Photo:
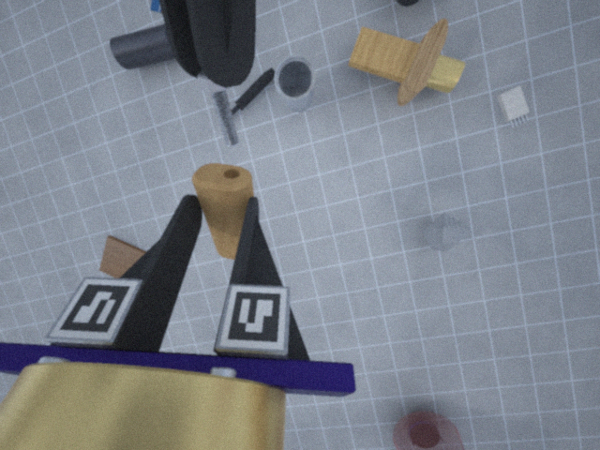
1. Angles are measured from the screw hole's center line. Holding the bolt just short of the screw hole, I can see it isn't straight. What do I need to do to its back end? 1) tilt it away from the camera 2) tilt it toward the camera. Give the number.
1
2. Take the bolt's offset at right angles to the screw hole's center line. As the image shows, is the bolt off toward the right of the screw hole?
Yes
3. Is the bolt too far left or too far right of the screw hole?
right
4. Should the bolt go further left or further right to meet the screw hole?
left
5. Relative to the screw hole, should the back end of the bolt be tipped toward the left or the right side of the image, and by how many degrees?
Toward the right side, 5 degrees
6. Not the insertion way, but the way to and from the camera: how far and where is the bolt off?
2.1 mm too far from the camera
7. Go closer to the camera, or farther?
Closer.
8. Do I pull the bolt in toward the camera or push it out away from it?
Pull it in toward the camera, 2.1 mm.
